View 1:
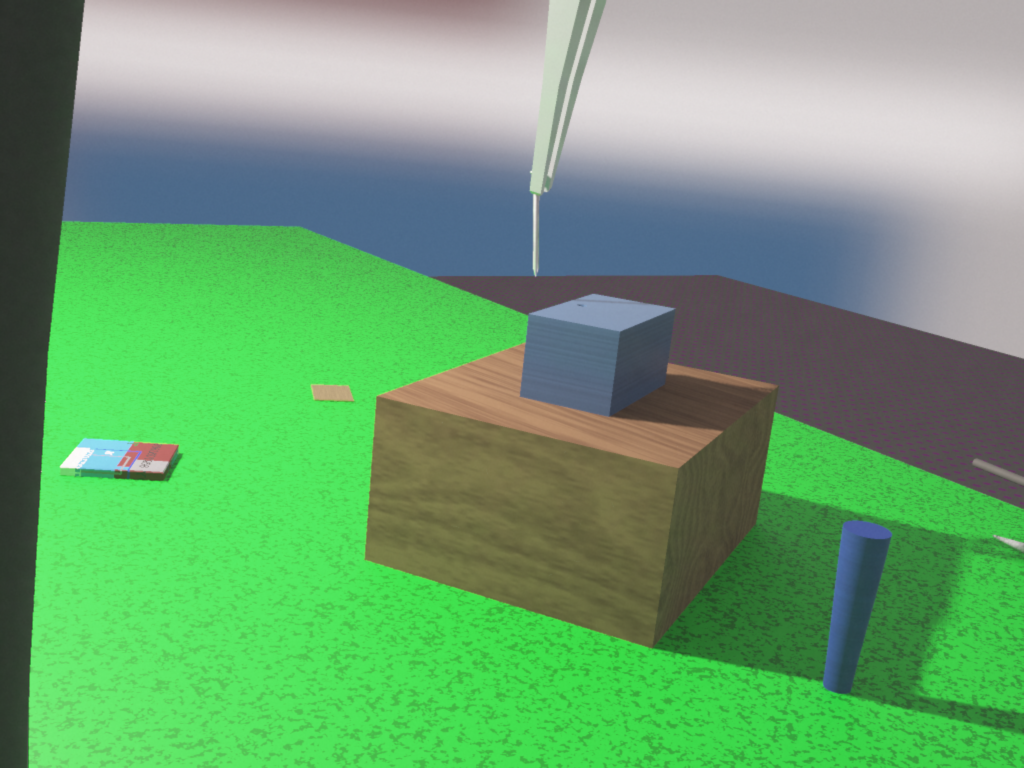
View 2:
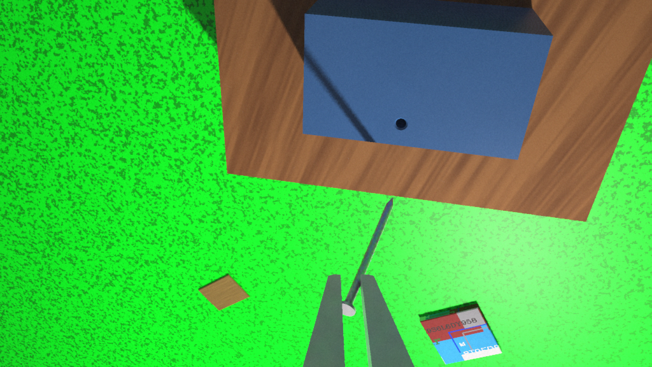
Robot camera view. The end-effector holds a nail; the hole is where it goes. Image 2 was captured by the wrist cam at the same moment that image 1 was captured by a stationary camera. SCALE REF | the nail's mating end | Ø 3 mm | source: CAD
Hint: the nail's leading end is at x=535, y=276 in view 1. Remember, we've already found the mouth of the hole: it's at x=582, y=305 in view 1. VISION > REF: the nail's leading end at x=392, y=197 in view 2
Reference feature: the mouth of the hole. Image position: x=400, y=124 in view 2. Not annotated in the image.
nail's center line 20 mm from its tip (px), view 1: x=536, y=238
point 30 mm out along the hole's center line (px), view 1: x=589, y=248
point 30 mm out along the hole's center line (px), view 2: x=396, y=160
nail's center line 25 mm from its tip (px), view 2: x=373, y=242
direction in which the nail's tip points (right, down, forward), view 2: [0.37, -0.64, 0.68]
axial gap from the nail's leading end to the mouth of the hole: 11 mm
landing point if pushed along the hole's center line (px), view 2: x=394, y=184
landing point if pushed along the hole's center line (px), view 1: x=533, y=296
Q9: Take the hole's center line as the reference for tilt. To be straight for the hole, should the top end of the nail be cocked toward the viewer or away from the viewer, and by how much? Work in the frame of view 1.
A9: Toward the viewer, 14.3°
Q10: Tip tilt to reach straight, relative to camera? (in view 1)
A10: 14.3° away from the camera.
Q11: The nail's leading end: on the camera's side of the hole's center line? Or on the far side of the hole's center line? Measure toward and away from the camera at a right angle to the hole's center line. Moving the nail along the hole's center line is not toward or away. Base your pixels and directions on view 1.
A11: far side
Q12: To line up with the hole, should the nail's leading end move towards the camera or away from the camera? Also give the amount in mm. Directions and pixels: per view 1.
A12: 10 mm towards
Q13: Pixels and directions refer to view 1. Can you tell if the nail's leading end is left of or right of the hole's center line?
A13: left
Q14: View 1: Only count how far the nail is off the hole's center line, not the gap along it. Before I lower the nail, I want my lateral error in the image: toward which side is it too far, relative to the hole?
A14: The left.
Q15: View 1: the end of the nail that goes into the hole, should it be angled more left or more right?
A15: left
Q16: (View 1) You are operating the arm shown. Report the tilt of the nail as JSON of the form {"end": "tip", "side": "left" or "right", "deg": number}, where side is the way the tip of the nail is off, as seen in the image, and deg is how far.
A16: {"end": "tip", "side": "right", "deg": 6.1}
